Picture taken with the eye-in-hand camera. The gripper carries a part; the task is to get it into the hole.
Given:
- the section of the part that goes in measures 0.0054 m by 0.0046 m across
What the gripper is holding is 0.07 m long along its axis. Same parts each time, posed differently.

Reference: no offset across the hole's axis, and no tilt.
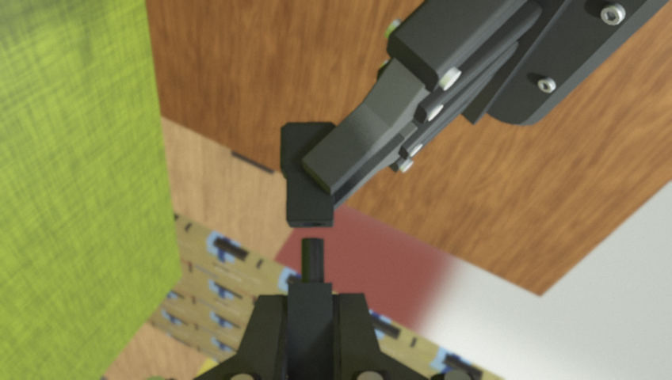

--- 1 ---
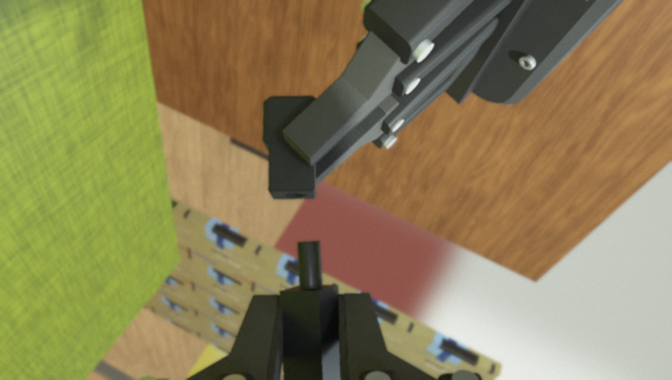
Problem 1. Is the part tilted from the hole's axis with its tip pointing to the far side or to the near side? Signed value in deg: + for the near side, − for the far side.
9
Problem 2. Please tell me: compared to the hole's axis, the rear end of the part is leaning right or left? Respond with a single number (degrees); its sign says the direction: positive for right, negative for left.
3
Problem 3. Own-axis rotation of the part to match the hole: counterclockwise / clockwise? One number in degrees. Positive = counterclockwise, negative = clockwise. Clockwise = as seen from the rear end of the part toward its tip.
-26
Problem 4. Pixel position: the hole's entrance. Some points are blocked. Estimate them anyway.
(292, 195)
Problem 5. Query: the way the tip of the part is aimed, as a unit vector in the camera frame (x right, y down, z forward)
[-0.06, -1.00, 0.08]
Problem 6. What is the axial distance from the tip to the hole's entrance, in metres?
0.0118 m

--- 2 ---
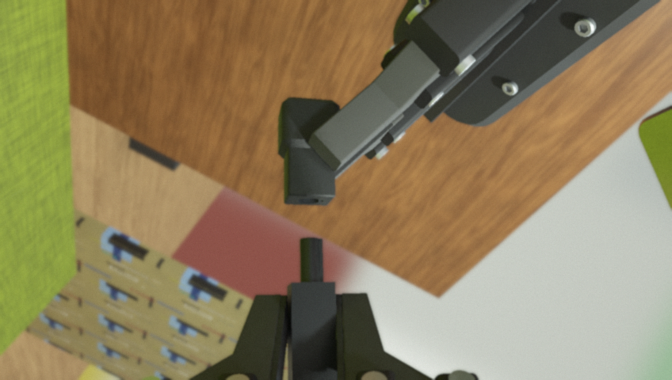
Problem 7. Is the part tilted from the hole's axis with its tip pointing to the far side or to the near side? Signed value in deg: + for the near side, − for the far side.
-1
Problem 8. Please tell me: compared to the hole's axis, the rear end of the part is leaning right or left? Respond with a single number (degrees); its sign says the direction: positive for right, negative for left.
1
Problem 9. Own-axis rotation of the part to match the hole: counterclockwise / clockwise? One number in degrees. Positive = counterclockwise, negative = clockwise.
-1
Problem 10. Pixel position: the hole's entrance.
(308, 201)
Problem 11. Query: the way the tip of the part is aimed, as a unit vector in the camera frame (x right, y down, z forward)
[-0.03, -0.96, 0.27]
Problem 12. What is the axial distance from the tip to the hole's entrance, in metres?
0.0086 m

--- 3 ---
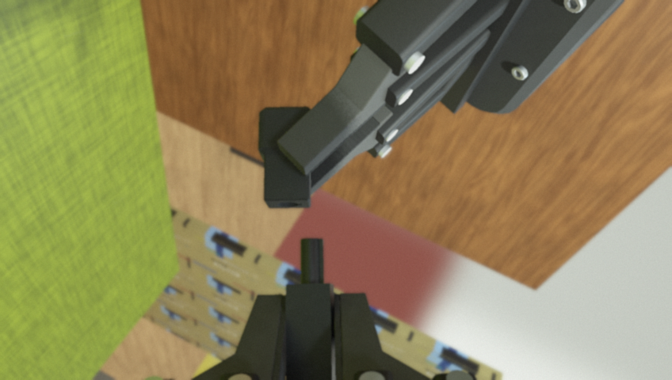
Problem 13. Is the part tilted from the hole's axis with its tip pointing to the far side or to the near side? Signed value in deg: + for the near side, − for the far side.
1
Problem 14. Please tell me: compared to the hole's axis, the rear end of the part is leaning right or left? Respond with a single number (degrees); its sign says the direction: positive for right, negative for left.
0
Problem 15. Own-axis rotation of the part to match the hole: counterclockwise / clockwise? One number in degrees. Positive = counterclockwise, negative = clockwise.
-5
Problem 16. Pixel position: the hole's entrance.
(287, 204)
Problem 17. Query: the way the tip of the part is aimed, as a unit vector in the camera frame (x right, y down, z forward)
[-0.03, -0.97, 0.23]
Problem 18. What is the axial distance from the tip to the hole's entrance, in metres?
0.0093 m

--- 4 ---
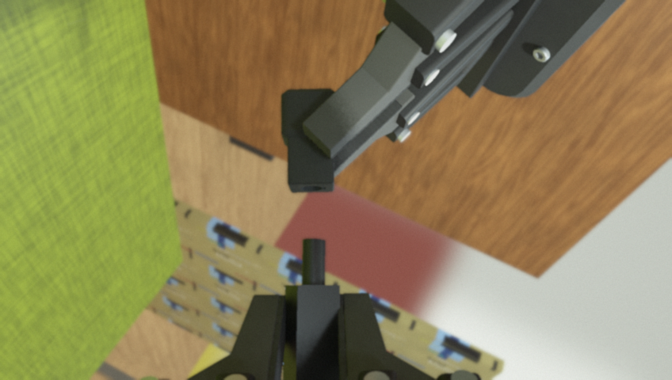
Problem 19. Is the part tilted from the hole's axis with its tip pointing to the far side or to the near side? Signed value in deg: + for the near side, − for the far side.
1
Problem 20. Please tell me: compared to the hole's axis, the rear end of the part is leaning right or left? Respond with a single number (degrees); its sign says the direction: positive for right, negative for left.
-2
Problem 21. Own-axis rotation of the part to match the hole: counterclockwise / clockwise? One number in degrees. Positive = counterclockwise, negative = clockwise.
21
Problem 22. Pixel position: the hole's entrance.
(311, 188)
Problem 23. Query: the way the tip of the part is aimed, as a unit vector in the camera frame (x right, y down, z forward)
[0.00, -0.98, 0.20]
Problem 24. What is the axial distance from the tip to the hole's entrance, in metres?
0.0127 m

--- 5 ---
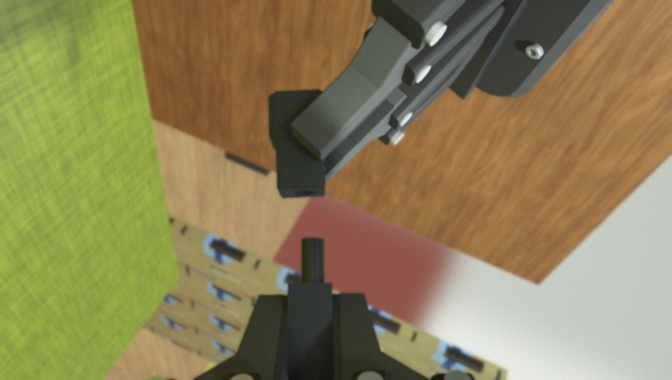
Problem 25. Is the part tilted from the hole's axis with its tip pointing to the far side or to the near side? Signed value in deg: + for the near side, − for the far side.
0
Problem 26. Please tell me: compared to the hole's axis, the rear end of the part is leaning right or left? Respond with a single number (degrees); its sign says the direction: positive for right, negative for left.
-2
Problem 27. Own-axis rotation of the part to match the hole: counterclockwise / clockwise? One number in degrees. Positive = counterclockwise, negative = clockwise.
0
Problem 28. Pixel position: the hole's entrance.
(302, 193)
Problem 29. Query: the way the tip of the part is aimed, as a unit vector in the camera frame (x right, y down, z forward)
[-0.02, -0.97, 0.25]
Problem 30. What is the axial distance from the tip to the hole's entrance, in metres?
0.0104 m
